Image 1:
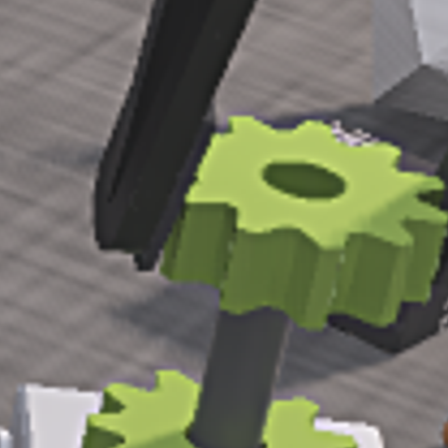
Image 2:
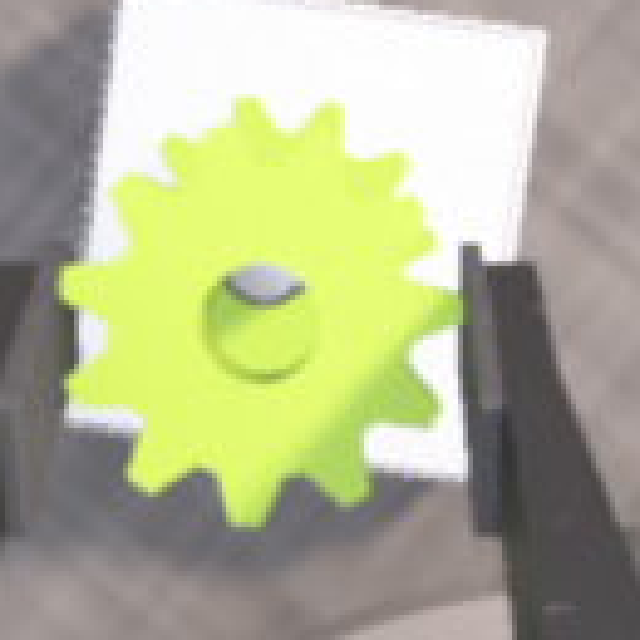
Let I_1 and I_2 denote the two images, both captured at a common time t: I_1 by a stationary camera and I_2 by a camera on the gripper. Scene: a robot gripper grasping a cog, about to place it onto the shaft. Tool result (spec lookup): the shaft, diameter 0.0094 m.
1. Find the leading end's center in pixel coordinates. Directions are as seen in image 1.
[284, 259]
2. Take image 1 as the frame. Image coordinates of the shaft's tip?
[272, 240]
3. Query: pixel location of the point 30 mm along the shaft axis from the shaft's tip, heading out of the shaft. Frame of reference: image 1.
[322, 29]
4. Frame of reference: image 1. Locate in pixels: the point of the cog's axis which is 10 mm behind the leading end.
[301, 190]
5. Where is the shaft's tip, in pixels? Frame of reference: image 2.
[264, 259]
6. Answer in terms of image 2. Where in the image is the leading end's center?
[266, 316]
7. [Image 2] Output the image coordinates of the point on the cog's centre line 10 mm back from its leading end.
[260, 322]
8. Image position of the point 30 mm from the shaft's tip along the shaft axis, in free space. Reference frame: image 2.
[245, 270]
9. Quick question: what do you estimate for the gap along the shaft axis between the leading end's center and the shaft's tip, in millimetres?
0
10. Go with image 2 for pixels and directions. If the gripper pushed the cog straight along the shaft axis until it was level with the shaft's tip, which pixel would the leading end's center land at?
[266, 316]
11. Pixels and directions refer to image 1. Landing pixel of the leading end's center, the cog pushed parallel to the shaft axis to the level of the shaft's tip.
[284, 261]
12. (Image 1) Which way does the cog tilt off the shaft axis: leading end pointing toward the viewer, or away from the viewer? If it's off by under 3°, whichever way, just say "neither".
neither
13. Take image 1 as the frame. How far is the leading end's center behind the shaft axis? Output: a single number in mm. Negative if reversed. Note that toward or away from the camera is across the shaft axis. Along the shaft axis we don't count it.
-5
